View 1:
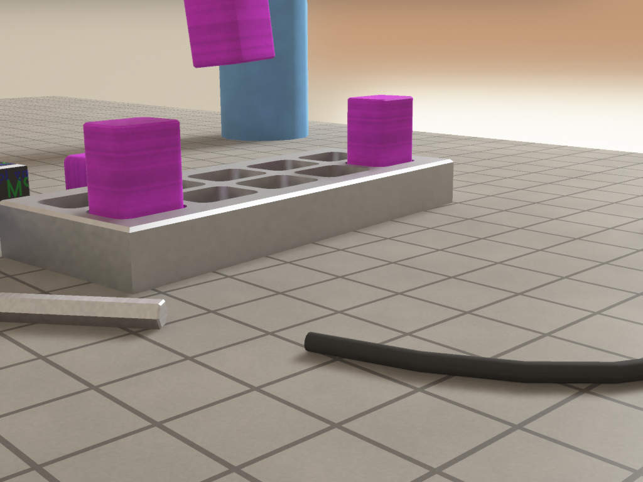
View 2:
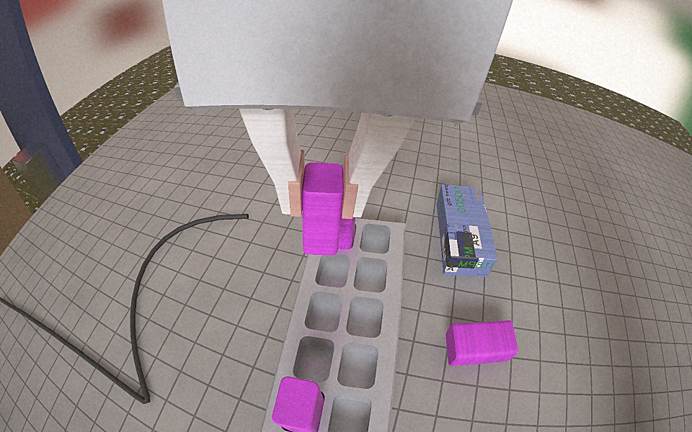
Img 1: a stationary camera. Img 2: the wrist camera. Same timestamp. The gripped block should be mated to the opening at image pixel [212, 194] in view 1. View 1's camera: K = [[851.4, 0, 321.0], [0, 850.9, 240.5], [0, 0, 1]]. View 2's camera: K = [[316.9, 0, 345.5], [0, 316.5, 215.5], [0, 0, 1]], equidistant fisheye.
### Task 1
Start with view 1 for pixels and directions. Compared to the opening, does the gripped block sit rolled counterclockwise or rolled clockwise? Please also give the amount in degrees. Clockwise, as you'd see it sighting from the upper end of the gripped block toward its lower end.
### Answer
10 degrees counterclockwise
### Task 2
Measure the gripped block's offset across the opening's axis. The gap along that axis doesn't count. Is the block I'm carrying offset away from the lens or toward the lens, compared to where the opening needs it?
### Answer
It's offset away from the lens.
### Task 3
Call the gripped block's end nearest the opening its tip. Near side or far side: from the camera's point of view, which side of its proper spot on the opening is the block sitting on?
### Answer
Far side
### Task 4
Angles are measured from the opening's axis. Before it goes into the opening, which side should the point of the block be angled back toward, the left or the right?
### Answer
It should be angled back toward the left.
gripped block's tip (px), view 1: (235, 63)
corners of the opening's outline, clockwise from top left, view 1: (160, 196), (220, 185), (263, 191), (204, 203)
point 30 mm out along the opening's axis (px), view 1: (209, 102)
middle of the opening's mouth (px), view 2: (333, 269)
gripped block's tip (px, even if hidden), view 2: (320, 238)
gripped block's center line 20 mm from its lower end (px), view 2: (321, 211)
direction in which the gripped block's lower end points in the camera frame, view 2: [-0.08, 0.73, 0.68]
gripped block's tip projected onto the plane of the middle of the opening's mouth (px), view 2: (325, 279)
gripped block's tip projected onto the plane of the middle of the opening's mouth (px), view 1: (238, 191)
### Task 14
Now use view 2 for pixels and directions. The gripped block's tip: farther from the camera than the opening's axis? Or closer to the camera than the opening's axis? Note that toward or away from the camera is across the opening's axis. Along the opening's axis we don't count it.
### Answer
closer
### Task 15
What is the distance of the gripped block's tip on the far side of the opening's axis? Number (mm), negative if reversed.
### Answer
-7.1
